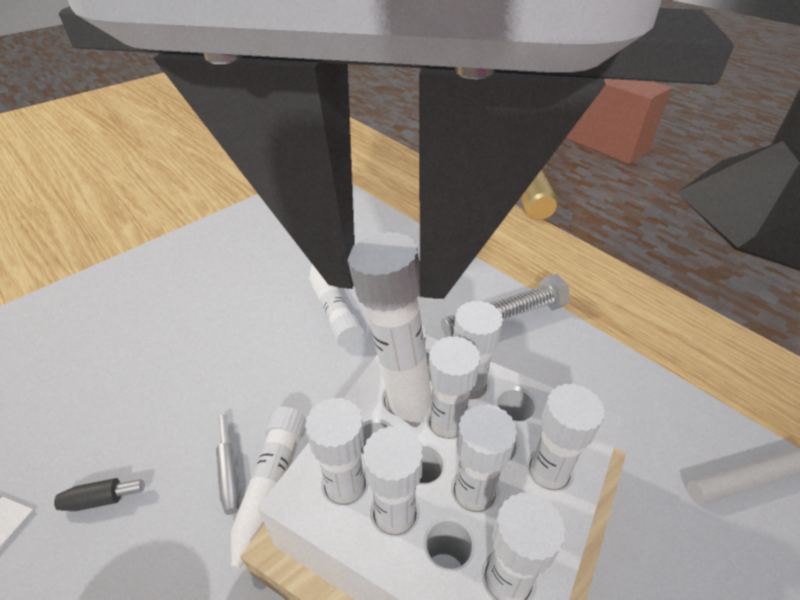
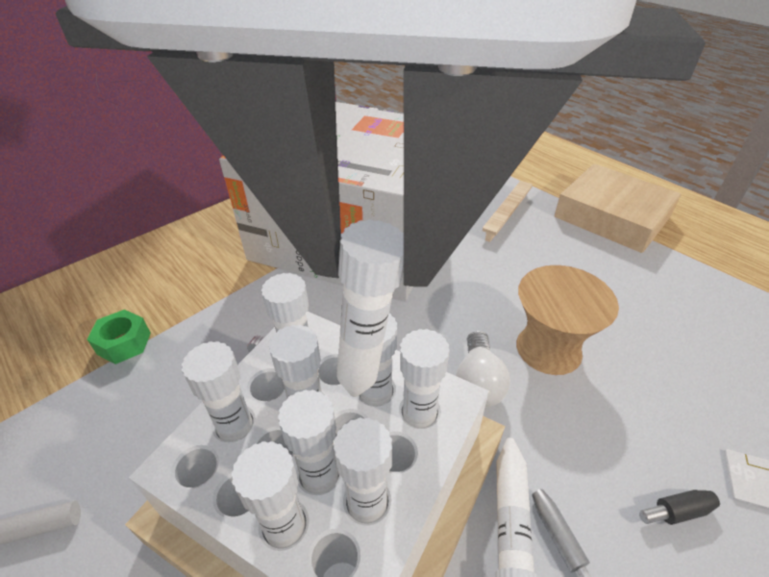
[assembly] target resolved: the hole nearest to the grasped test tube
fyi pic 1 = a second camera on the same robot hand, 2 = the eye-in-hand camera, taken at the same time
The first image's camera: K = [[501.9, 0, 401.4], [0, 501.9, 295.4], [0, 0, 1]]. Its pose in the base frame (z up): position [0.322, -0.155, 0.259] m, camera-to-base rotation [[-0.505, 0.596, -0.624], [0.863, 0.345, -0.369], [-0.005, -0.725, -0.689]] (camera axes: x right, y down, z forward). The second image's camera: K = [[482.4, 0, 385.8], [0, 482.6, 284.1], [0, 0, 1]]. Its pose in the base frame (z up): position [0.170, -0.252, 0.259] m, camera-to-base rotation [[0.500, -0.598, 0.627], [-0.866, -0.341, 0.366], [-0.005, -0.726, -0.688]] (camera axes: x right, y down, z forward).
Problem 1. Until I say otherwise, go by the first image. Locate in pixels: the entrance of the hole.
[423, 462]
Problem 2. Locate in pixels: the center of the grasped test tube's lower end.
[415, 423]
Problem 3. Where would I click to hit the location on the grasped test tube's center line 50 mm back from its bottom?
[393, 307]
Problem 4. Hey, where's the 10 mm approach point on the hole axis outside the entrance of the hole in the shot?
[423, 447]
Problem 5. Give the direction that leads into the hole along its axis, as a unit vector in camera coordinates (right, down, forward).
[0.01, 0.73, 0.69]
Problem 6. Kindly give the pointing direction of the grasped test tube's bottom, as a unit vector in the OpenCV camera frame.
[0.13, 0.74, 0.66]
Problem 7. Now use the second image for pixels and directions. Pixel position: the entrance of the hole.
[349, 427]
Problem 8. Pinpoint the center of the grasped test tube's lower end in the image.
[354, 393]
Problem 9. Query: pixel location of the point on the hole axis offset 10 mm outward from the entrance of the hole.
[347, 413]
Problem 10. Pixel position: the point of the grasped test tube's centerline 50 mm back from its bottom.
[368, 291]
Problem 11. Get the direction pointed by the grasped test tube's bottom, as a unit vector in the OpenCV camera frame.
[-0.12, 0.70, 0.71]
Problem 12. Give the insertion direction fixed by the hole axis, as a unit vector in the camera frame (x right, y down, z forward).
[0.01, 0.73, 0.69]
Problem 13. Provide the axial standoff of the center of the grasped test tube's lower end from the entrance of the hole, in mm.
23.7 mm
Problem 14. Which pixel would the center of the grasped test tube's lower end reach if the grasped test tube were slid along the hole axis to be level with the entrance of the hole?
[357, 429]
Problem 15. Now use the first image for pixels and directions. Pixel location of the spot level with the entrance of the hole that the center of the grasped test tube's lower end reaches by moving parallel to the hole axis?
[414, 460]
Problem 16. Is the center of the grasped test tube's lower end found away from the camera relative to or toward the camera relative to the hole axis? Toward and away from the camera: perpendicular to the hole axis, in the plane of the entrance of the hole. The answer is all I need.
away
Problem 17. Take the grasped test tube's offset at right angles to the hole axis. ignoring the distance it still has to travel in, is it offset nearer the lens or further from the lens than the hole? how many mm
further from the lens, 0.6 mm
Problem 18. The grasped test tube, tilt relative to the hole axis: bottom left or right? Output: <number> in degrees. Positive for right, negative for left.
7.2
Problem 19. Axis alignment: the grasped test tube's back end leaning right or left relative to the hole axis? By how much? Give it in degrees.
left, 7.2 degrees
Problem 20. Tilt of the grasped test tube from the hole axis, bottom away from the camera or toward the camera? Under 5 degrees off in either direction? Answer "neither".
neither
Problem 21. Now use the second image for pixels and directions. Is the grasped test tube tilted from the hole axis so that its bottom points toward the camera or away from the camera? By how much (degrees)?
away, 3.0 degrees
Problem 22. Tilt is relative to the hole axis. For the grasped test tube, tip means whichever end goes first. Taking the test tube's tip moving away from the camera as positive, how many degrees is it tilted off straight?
3.0°
